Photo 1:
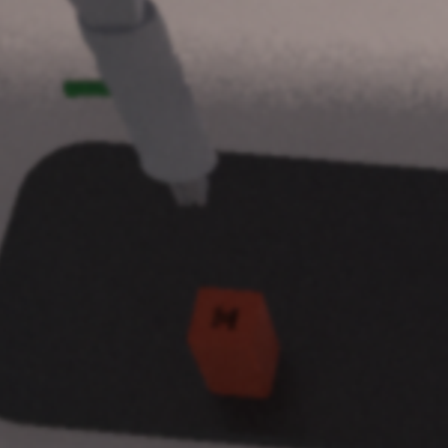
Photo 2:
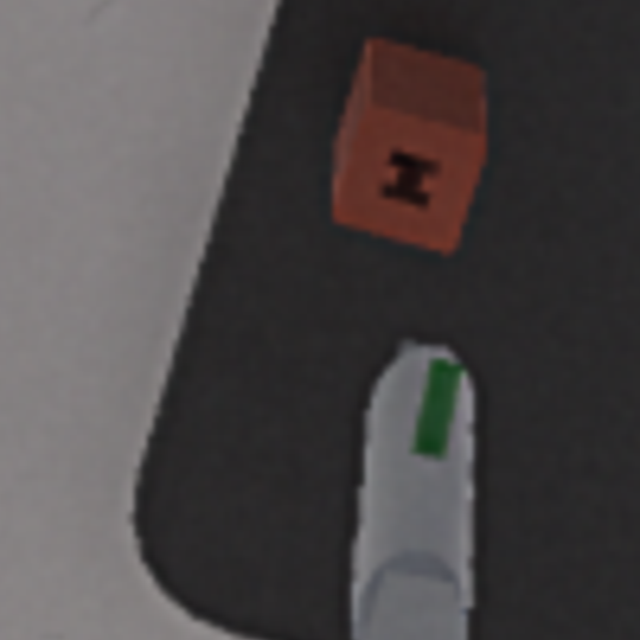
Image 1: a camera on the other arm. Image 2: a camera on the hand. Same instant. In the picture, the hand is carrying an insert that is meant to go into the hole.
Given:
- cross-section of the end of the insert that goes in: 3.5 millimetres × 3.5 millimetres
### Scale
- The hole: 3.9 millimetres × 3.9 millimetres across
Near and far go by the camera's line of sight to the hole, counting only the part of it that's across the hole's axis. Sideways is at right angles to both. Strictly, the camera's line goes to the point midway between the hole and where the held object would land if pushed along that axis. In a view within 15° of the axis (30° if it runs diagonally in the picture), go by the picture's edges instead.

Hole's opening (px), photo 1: (225,317)
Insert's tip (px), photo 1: (195,199)
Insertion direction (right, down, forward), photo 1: [0.00, 0.45, 0.90]
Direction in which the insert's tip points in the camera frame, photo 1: [0.02, 0.42, 0.91]
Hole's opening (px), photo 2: (409,179)
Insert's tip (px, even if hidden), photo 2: (423,362)
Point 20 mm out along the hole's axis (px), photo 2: (409,278)
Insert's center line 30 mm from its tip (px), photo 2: (412,564)
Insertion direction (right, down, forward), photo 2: [0.01, -0.27, 0.96]
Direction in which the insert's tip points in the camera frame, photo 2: [0.03, -0.25, 0.97]
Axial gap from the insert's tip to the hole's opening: 29.9 mm
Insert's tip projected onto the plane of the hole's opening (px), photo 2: (422,203)
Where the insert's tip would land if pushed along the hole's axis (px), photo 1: (237,310)

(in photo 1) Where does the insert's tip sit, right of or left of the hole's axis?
Right

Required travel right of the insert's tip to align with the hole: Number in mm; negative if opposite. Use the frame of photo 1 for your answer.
-2.1

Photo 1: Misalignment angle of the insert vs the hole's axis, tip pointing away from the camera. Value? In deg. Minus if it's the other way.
1.1

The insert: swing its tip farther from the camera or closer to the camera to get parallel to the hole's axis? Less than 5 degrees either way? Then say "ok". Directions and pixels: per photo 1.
ok

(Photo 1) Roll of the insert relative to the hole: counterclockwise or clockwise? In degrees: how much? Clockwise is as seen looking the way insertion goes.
Hard to tell from this view: somewhere between 15.0 degrees clockwise and 18.0 degrees counterclockwise. A closer look or another angle would help.
